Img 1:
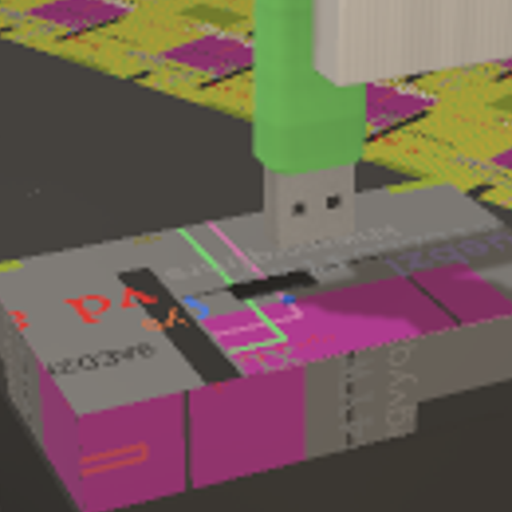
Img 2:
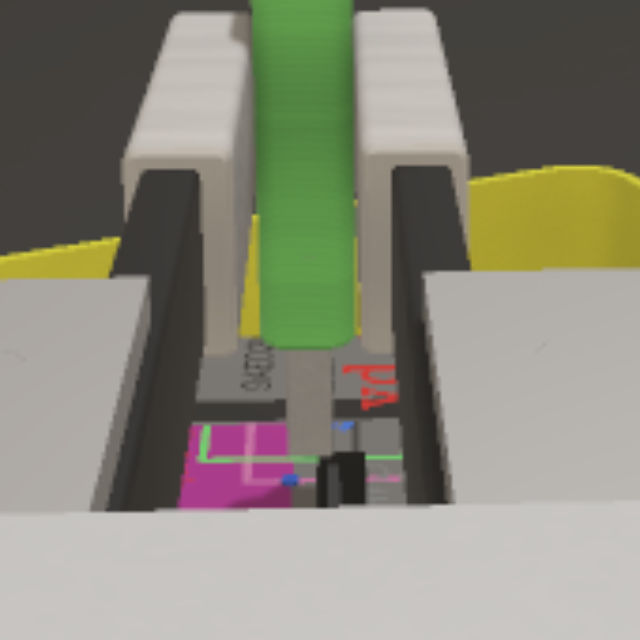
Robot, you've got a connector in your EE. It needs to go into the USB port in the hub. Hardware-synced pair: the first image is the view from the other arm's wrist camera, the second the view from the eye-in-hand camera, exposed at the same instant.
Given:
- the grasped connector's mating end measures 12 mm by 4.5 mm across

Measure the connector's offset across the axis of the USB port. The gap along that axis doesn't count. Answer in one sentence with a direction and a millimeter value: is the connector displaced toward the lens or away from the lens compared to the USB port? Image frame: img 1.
It is displaced 0.9 mm toward the lens.

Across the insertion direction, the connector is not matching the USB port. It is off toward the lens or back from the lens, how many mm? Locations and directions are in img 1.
Toward the lens, 0.9 mm.

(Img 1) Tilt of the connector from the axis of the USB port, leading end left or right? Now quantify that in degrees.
0°

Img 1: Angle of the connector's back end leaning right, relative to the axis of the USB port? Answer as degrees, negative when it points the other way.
0
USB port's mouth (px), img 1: (271, 285)
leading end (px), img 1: (309, 236)
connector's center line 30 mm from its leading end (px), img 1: (310, 32)
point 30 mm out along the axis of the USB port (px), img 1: (271, 88)
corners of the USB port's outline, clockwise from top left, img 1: (223, 286), (304, 269), (320, 284), (238, 301)
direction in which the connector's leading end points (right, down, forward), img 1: [0.00, 0.88, 0.48]
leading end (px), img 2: (310, 430)
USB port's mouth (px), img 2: (341, 480)
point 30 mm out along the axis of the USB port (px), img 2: (337, 214)
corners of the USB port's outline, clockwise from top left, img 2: (317, 452), (365, 451), (367, 511), (316, 512)
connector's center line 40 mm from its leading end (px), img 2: (303, 52)
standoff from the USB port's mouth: 8.2 mm
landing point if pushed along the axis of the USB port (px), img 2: (312, 502)
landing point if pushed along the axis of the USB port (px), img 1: (308, 288)
